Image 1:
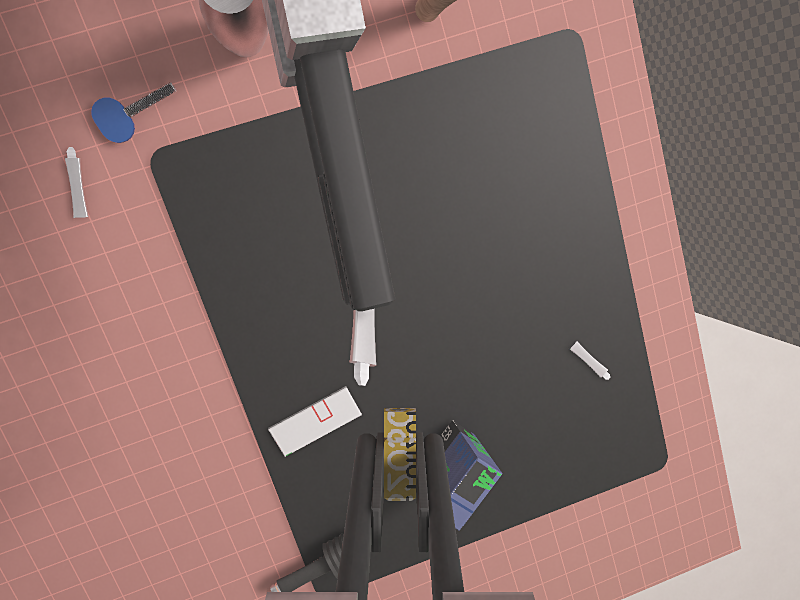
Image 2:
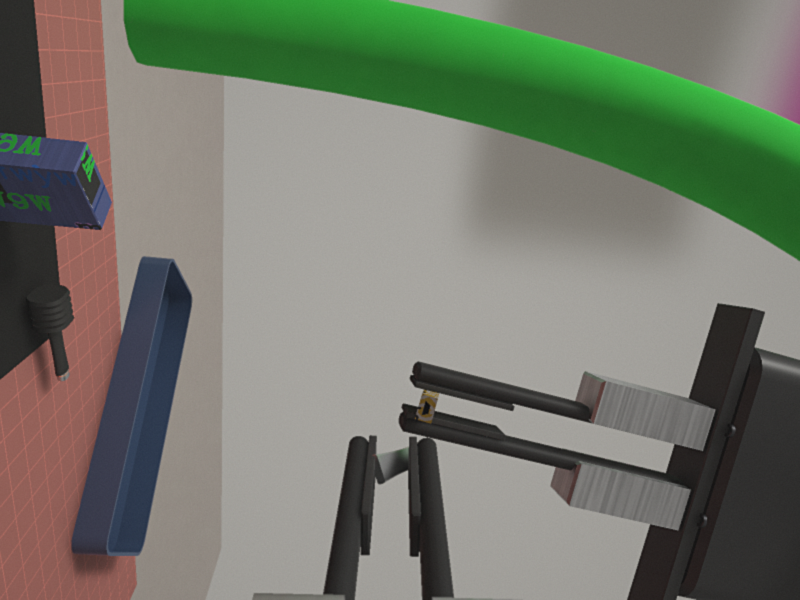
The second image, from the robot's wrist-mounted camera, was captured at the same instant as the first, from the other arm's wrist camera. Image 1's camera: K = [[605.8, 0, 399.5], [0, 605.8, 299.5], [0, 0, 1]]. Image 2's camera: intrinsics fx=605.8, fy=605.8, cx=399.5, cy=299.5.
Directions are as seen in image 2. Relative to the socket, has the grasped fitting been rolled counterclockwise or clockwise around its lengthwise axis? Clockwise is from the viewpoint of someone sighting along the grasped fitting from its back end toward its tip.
counterclockwise
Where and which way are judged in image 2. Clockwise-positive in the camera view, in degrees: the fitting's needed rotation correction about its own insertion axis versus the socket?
38°
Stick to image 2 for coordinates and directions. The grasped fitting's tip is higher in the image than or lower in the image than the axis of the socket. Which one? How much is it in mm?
10.8 mm lower
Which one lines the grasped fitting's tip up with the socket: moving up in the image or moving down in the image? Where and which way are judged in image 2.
up
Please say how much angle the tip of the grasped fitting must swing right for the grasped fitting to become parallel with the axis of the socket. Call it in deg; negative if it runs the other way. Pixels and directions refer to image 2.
-21
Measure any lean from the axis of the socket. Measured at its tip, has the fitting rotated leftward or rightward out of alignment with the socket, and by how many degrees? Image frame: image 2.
Rightward, 21°
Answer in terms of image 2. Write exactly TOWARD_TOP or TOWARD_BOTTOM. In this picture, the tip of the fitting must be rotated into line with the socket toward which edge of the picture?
TOWARD_TOP
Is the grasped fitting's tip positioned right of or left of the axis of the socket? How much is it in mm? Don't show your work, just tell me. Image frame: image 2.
3.2 mm right
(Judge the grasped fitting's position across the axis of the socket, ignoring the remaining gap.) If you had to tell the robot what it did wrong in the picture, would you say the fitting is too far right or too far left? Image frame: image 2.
I'd say it's too far right.
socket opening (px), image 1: [400, 409]
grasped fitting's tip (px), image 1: [362, 385]
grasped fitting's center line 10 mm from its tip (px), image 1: [363, 347]
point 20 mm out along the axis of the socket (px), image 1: [400, 334]
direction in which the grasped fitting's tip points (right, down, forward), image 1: [0.00, 0.94, -0.35]
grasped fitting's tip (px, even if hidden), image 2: [435, 448]
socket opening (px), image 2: [426, 408]
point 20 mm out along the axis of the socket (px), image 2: [422, 422]
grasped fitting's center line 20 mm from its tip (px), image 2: [407, 458]
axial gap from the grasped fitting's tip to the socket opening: 7.4 mm
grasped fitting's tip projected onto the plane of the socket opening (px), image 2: [436, 442]
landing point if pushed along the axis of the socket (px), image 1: [362, 414]
